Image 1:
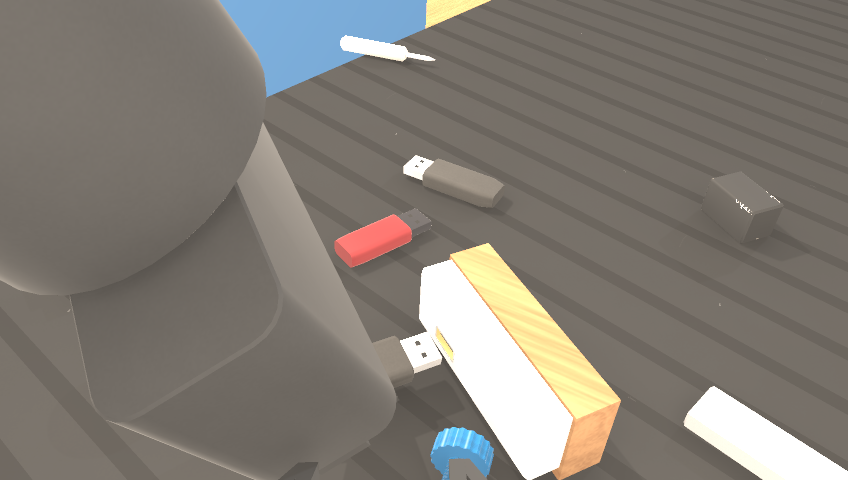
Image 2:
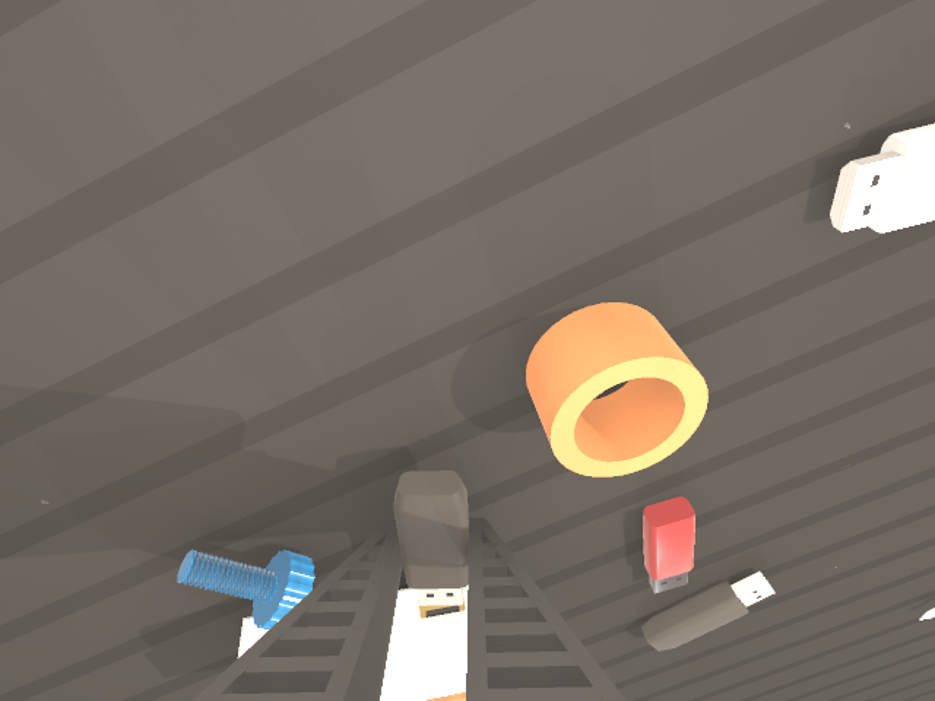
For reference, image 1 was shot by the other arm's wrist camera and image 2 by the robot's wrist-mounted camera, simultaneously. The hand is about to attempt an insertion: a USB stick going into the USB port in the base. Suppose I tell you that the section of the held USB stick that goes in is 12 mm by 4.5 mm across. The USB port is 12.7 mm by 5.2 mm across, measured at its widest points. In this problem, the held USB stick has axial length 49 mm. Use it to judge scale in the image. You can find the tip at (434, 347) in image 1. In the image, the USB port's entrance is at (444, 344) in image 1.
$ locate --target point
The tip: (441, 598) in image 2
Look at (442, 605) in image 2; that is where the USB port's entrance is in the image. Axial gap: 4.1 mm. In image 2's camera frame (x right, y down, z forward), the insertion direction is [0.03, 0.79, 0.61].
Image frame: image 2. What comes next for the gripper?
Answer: Roll the USB stick 10° anticlockwise, as seen from its rear end. Then push it straight in.

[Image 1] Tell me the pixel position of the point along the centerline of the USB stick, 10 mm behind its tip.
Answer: (409, 356)

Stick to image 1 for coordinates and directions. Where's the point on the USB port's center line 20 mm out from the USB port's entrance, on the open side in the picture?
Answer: (394, 361)

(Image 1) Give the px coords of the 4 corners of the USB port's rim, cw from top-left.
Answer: (436, 327), (453, 351), (452, 361), (436, 336)

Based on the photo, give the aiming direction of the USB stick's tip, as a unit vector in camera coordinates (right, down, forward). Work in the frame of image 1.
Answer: [0.90, -0.26, 0.36]

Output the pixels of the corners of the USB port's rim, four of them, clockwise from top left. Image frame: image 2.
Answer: (418, 601), (462, 593), (465, 610), (420, 618)

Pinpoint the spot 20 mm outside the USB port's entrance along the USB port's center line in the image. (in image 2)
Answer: (437, 566)

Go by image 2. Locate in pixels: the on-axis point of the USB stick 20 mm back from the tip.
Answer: (437, 557)

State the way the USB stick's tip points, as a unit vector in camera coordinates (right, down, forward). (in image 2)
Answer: [0.03, 0.79, 0.61]

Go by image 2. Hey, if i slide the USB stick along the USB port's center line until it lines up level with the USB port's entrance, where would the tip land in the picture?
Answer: (442, 605)

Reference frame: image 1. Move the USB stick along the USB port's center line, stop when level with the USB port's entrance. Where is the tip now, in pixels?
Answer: (444, 344)
